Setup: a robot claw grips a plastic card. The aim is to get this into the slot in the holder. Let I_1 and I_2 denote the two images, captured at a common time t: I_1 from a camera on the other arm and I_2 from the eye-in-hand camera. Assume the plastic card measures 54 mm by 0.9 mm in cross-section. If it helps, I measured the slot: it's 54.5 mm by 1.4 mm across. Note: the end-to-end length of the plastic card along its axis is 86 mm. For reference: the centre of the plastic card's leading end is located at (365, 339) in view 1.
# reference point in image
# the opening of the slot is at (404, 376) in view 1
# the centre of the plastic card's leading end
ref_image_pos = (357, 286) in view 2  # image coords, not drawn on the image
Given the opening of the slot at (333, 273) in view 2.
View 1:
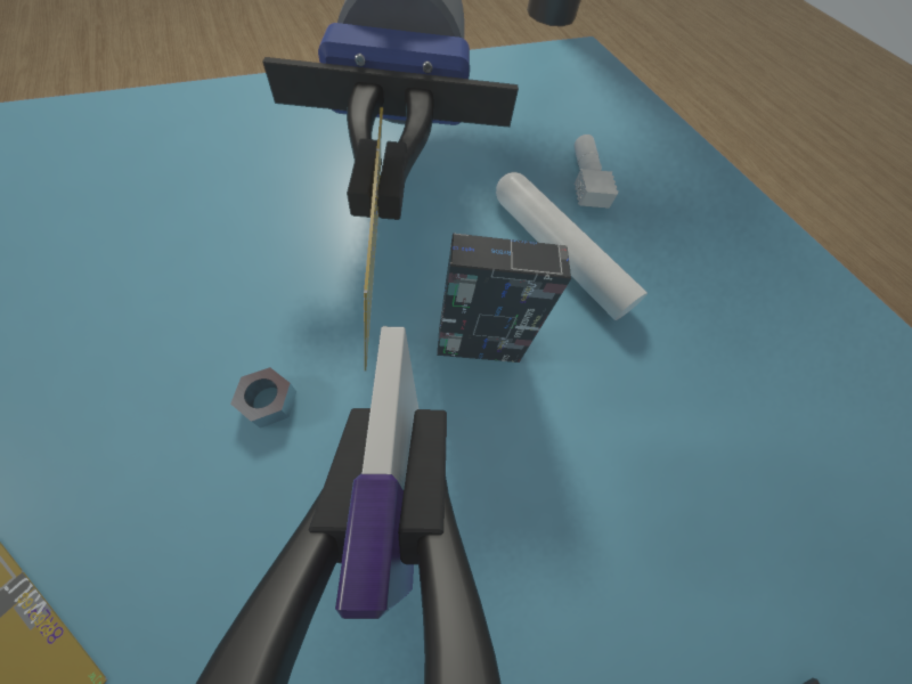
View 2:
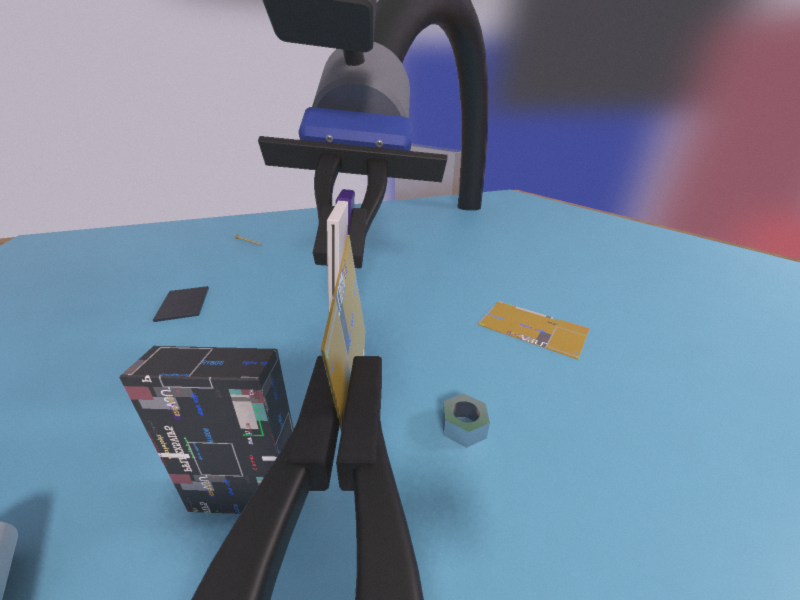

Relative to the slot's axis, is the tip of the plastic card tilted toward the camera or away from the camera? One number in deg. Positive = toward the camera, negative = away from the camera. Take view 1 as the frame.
-2
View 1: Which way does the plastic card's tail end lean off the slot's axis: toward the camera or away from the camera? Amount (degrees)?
Toward, 2°
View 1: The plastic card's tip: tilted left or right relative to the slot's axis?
Right
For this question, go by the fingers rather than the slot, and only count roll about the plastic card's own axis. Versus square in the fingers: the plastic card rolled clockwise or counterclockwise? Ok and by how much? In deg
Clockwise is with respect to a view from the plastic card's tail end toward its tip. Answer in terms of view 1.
Counterclockwise, 6°
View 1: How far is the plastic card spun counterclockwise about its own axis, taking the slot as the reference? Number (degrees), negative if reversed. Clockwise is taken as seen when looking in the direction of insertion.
+11
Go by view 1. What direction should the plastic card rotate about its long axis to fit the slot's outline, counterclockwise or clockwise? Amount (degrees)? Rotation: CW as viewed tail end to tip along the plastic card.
Clockwise, 11°
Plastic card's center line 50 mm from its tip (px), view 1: (374, 228)
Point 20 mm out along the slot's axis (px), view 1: (408, 323)
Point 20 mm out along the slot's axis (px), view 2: (326, 292)
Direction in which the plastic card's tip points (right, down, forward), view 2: [-0.06, -0.47, 0.88]
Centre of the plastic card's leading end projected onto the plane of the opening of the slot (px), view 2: (359, 274)
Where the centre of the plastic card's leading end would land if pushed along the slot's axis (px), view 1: (359, 374)
